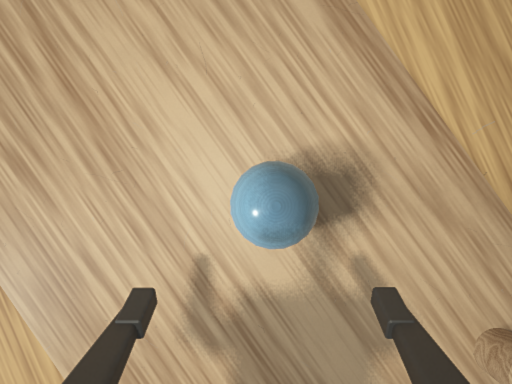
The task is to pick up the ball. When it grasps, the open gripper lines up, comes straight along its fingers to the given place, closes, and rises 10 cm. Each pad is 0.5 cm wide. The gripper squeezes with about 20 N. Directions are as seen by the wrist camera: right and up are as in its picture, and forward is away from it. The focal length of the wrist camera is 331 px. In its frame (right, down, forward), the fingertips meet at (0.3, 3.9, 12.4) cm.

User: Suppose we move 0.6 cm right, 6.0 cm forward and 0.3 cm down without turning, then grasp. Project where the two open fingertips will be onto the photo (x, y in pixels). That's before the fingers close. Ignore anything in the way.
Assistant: (199, 268) and (343, 267)

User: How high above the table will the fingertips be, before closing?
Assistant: 1.7 cm

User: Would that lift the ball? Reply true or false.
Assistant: false

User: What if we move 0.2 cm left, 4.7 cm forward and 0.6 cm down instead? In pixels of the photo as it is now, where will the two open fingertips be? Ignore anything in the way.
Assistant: (179, 278) and (334, 278)

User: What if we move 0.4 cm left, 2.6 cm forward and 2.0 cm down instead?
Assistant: (166, 321) and (342, 321)

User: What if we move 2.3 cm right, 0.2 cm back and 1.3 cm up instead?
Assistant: (217, 261) and (435, 260)

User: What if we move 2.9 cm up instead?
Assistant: (156, 219) and (371, 217)
